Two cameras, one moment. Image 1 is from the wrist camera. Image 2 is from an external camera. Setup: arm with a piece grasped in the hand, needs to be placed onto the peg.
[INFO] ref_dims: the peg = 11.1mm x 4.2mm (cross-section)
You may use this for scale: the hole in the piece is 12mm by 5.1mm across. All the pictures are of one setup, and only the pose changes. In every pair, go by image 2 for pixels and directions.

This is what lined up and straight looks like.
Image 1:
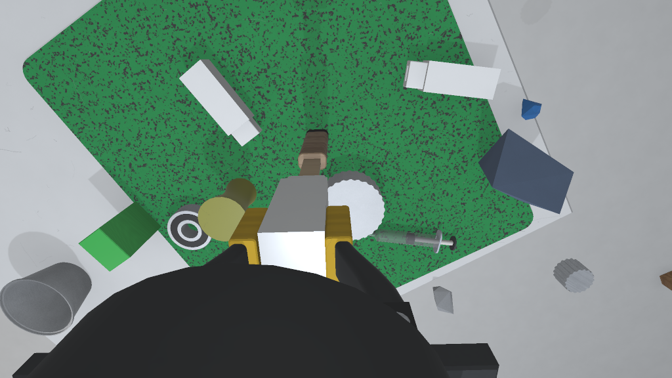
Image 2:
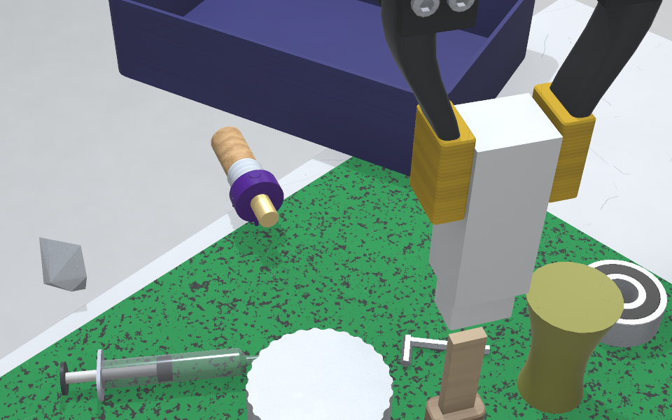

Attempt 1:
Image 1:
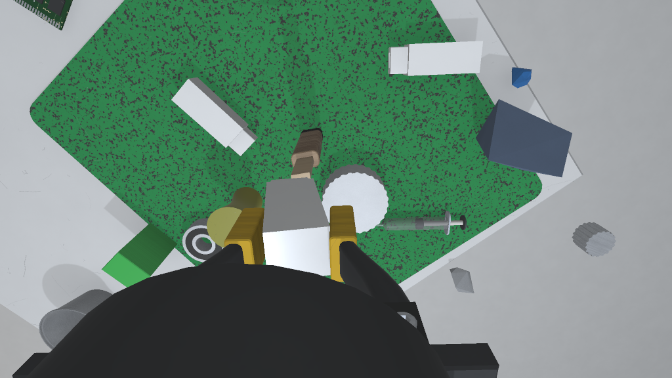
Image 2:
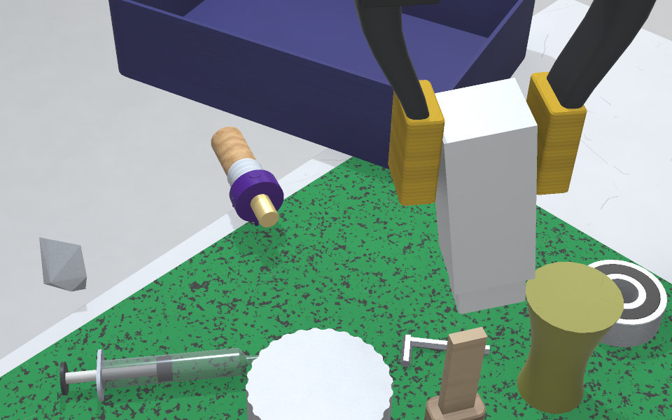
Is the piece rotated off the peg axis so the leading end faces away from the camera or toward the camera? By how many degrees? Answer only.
Away, 4.8 degrees
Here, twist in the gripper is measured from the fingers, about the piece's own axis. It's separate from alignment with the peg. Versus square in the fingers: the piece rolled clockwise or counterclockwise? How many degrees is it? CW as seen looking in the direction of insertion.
Counterclockwise, 0.1 degrees
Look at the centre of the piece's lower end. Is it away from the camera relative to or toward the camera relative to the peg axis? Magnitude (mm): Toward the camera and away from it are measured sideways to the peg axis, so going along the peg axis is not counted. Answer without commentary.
Away, 2 mm

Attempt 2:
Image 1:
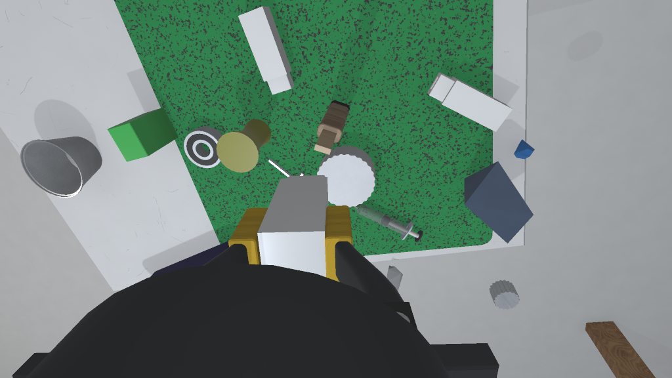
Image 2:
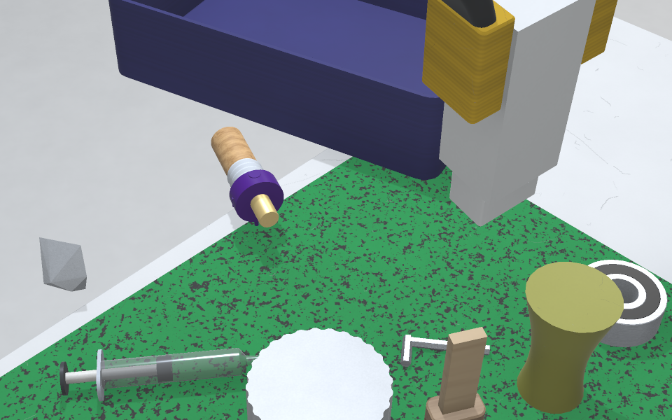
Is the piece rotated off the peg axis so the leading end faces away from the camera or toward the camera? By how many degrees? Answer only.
Away, 9.2 degrees
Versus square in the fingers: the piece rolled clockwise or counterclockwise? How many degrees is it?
0.0 degrees
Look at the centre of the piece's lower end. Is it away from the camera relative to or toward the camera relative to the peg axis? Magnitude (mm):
0 mm

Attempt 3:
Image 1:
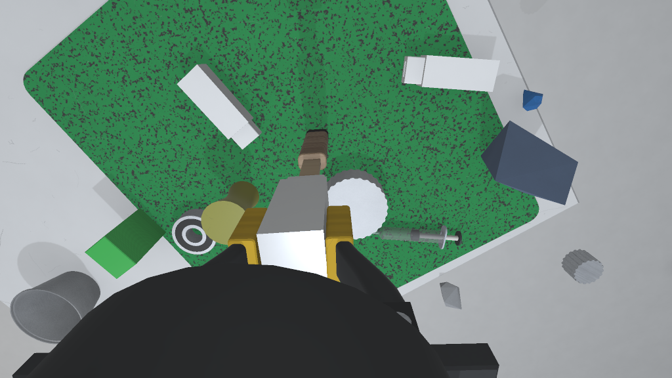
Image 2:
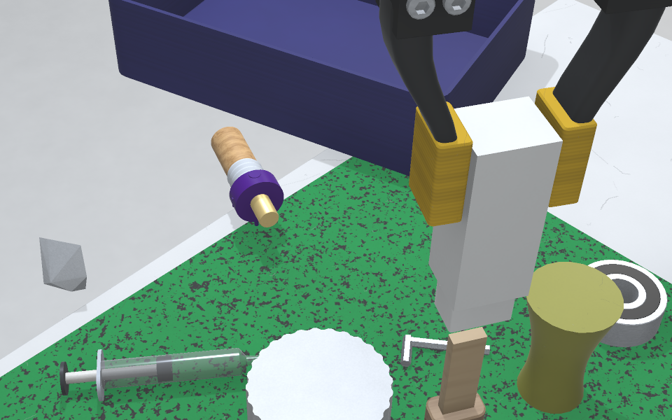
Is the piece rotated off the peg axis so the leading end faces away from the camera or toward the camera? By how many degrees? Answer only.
Away, 0.2 degrees
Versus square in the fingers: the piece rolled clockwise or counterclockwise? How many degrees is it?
Counterclockwise, 2.4 degrees
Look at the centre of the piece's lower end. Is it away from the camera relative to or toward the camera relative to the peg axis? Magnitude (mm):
0 mm

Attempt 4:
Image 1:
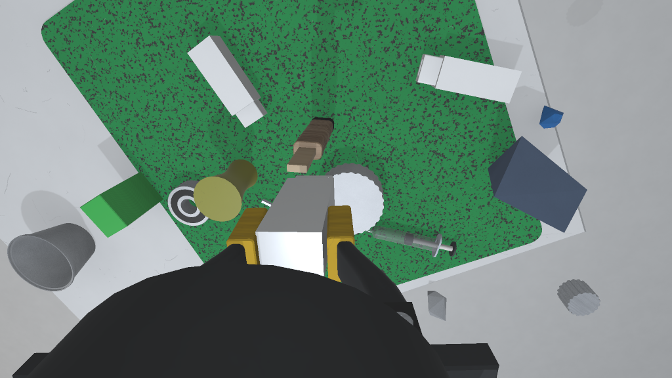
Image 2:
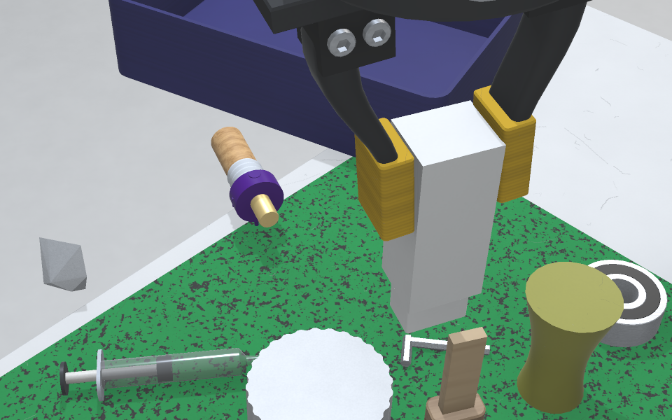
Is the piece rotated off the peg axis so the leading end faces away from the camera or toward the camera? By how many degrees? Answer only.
Away, 2.1 degrees
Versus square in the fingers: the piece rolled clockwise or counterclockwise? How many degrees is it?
Clockwise, 0.1 degrees
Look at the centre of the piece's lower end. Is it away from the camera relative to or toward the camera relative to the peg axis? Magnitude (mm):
0 mm

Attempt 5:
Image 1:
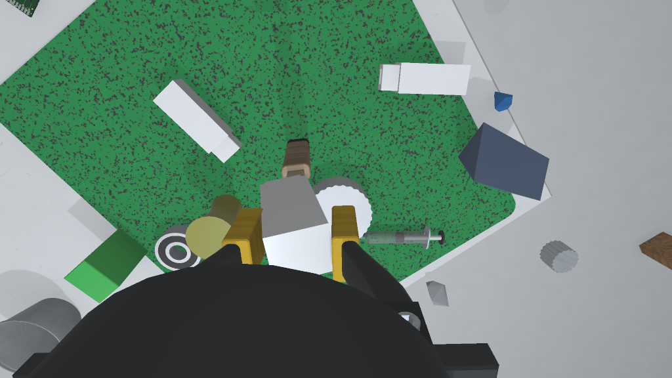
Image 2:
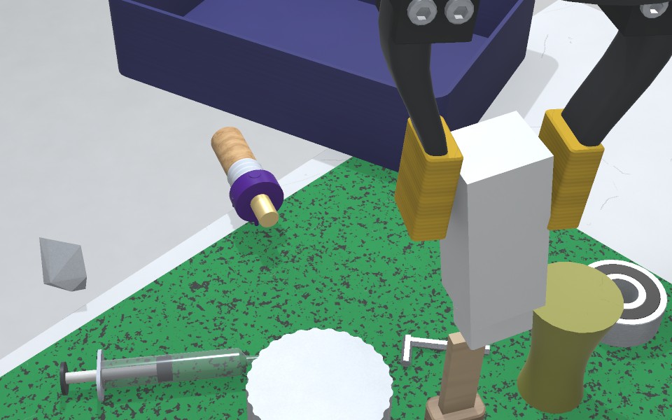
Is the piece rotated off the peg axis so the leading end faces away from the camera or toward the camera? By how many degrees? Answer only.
Away, 4.0 degrees
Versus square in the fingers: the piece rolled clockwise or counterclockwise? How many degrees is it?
Counterclockwise, 6.8 degrees
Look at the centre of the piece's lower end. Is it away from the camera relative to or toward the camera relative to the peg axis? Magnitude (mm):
Toward, 3 mm
